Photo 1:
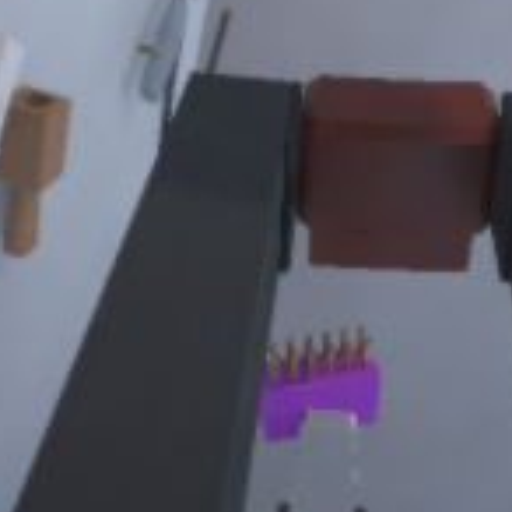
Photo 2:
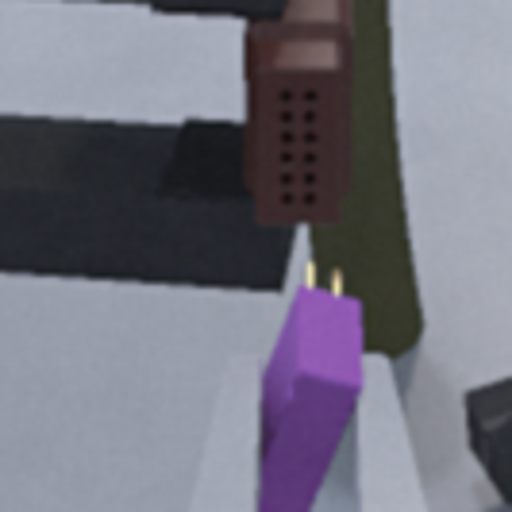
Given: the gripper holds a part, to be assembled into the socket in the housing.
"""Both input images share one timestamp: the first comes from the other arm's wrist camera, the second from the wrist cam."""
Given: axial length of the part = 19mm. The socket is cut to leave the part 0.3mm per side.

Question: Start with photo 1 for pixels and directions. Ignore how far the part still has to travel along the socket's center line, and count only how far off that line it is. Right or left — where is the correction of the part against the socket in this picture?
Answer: Right

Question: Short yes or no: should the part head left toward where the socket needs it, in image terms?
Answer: No

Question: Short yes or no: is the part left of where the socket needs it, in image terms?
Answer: Yes
